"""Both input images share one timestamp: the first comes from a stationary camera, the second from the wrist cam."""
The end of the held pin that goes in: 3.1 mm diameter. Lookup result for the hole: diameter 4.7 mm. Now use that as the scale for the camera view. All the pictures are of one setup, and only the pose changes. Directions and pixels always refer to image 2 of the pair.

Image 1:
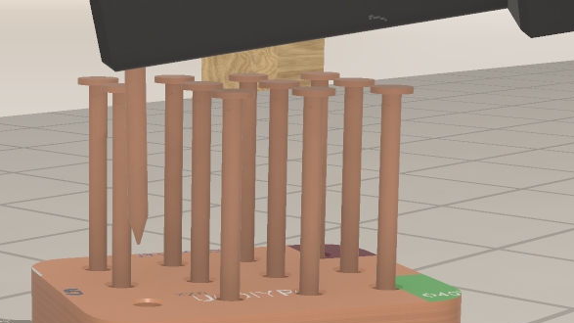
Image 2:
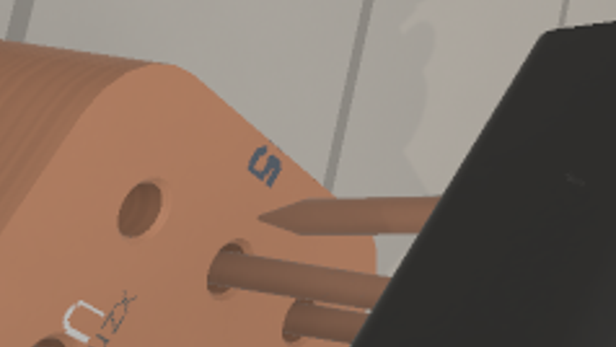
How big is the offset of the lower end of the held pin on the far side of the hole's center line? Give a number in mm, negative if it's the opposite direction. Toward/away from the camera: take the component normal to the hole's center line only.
1.4
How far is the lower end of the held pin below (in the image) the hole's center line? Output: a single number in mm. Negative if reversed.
-0.9
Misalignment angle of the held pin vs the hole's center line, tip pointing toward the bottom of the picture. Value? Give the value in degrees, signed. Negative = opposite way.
8
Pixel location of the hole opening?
(145, 210)
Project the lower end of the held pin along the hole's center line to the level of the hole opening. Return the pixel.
(160, 202)

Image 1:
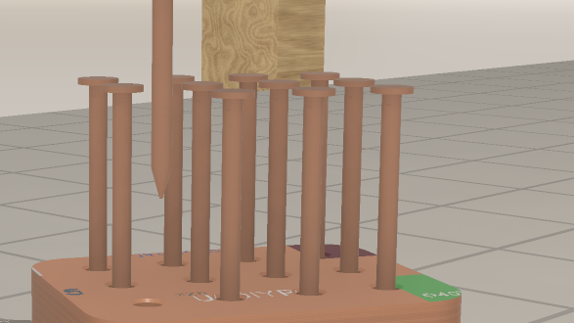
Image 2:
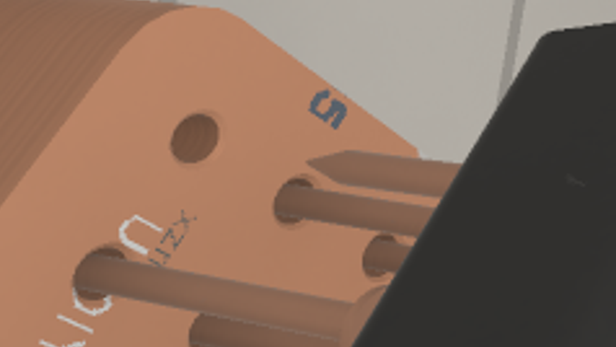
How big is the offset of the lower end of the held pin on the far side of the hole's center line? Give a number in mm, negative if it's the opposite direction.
-2.4
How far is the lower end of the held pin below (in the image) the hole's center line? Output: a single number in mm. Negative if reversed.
0.6
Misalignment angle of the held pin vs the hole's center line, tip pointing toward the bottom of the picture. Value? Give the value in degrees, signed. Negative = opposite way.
1
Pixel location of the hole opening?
(199, 139)
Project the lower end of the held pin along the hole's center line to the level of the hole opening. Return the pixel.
(174, 142)
